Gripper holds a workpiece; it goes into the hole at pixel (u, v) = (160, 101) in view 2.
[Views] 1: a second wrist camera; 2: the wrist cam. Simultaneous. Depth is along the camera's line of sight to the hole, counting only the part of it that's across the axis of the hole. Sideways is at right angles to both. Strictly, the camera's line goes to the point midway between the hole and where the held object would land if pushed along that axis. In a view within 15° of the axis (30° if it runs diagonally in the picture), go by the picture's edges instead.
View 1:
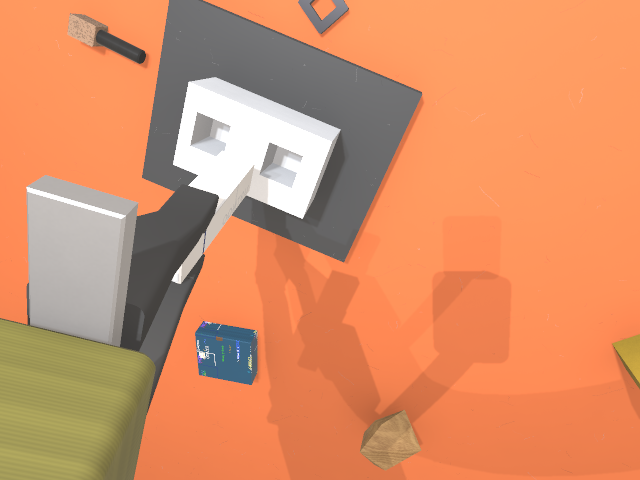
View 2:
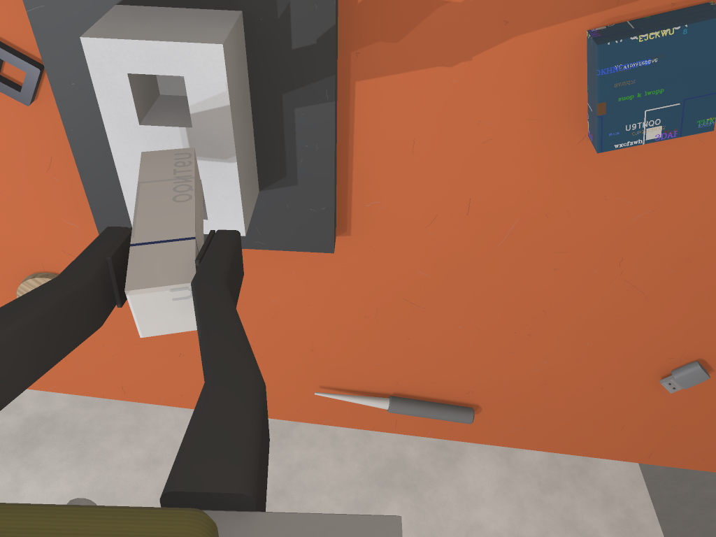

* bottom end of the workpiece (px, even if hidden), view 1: [236, 170]
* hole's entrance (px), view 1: [280, 165]
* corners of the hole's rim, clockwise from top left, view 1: [269, 142], [303, 156], [291, 188], [259, 174]
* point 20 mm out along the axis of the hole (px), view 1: [270, 175]
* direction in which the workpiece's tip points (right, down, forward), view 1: [0.26, -0.62, 0.74]
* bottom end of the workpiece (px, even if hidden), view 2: [173, 170]
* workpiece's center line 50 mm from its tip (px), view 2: [169, 254]
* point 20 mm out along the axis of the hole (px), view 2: [144, 126]
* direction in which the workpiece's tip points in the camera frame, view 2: [-0.21, -0.65, 0.73]
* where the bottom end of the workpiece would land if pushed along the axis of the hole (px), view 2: [185, 147]
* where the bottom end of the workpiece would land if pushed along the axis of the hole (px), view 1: [247, 162]
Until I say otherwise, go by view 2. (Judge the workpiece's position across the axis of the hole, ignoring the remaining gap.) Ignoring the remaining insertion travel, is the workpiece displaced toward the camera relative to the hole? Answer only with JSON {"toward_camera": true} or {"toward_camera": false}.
{"toward_camera": false}
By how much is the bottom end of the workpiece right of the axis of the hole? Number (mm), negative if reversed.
16
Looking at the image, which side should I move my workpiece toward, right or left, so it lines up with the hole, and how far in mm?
Left, 16 mm
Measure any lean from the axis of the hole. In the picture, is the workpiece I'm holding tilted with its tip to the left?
Yes
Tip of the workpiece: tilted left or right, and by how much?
Left by 12°
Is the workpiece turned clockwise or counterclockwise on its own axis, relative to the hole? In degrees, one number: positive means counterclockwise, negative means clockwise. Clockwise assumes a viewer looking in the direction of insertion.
1
